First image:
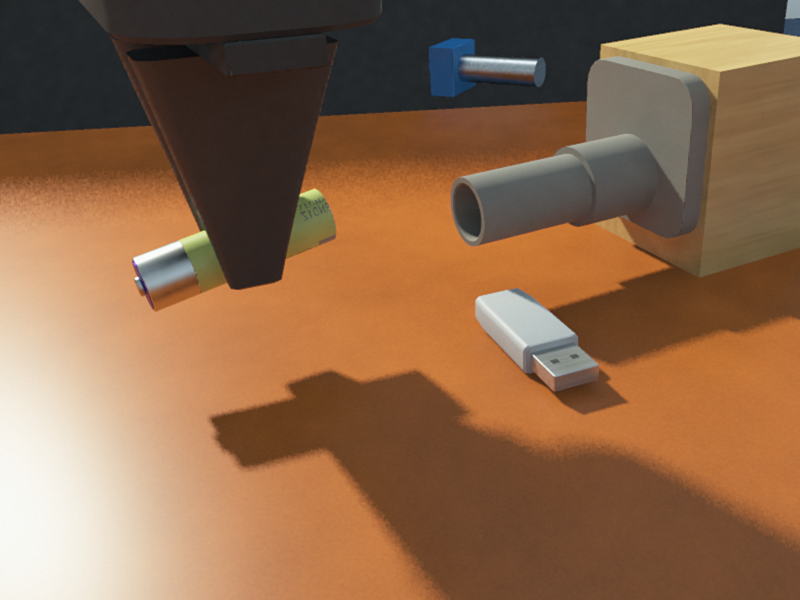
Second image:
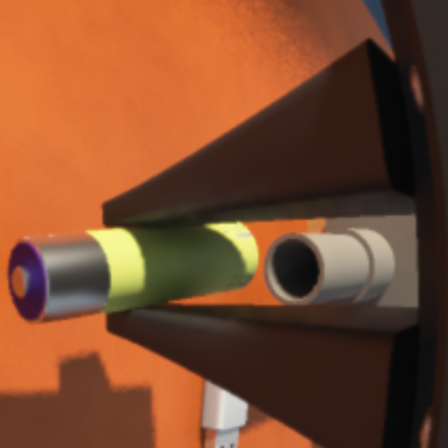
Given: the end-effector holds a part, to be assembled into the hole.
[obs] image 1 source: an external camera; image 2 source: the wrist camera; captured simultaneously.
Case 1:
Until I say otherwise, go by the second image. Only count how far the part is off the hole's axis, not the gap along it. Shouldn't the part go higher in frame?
No
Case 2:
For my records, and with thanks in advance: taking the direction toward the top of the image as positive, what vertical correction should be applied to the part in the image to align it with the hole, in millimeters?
-4.2 mm
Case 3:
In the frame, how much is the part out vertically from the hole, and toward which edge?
4.2 mm, toward the top edge
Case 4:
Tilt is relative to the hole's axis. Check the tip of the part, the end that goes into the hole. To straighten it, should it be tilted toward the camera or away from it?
Away from it
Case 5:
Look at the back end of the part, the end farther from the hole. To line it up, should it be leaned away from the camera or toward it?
Toward it
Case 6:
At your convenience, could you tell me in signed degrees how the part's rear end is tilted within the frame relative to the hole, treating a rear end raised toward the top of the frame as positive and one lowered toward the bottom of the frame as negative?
-2.9°
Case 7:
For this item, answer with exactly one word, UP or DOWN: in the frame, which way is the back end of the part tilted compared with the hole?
DOWN
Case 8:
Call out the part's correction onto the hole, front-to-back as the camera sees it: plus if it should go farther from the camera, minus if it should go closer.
+7.0 mm
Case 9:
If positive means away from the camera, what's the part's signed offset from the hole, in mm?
-7.0 mm
